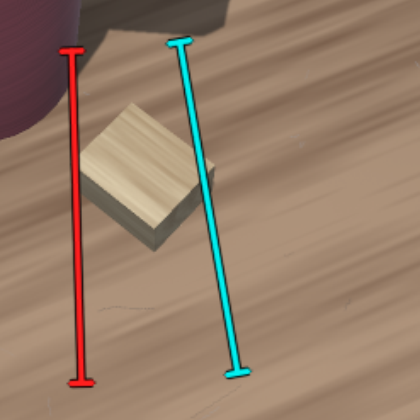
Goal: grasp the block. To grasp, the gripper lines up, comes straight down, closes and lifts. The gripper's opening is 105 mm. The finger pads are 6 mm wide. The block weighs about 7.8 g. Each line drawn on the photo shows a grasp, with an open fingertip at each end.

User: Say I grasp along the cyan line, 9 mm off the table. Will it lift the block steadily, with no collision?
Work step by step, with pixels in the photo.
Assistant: Open fingertips: (179, 42) and (237, 373)
Way in: clear.
The fingers overlap it by 7 mm from their tips.
They meet a corner or a slope.
That's too steep for friction to hold.
Answer: No.
